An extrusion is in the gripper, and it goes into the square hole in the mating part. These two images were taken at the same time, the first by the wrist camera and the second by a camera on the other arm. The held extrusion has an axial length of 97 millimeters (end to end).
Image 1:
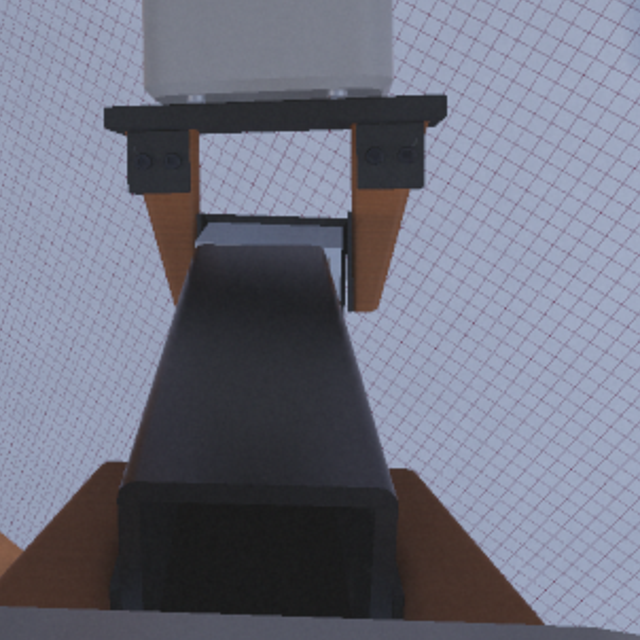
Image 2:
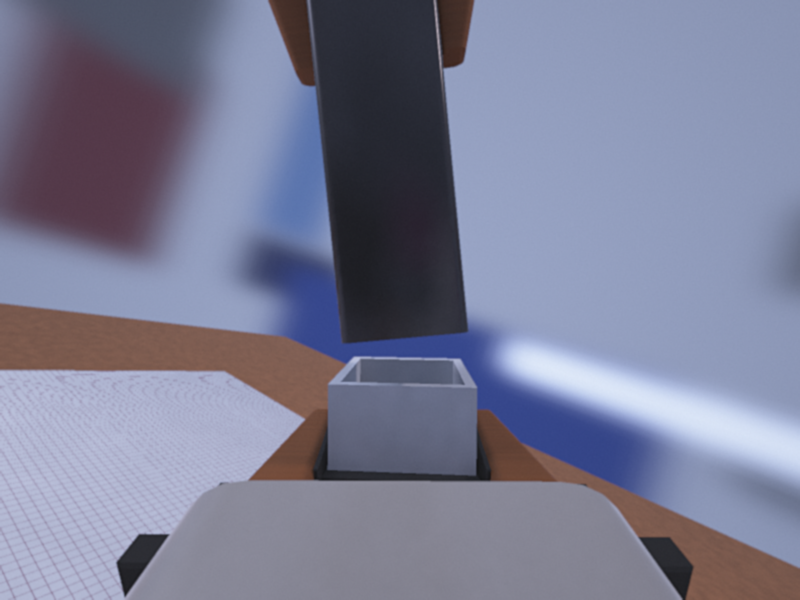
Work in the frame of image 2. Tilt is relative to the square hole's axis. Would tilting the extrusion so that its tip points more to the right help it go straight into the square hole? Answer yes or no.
no
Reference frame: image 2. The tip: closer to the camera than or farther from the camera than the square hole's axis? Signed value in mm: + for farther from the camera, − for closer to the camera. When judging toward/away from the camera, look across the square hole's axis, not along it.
-6.3
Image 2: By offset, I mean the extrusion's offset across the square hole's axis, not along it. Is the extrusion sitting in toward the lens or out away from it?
in
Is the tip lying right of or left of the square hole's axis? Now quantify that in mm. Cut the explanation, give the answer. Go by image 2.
0.4 mm right
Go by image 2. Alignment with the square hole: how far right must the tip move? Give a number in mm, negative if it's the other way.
-0.4
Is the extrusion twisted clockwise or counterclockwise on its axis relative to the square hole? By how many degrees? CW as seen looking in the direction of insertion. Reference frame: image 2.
0°
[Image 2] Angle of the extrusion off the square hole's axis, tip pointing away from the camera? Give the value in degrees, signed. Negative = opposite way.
0
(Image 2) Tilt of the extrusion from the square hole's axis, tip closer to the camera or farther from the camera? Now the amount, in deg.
0°
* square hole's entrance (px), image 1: (266, 314)
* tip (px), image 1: (258, 307)
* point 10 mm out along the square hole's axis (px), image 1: (261, 329)
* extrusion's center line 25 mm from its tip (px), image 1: (258, 349)
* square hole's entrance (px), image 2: (404, 369)
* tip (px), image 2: (406, 330)
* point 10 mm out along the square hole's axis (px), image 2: (404, 335)
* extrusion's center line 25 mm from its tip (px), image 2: (397, 238)
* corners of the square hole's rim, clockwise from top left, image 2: (360, 358), (453, 360), (465, 384), (340, 381)
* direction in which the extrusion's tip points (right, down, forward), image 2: [0.10, 0.99, 0.02]
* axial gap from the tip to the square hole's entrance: 12.0 mm
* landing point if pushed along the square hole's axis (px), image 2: (406, 374)
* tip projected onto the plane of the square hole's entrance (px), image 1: (264, 290)
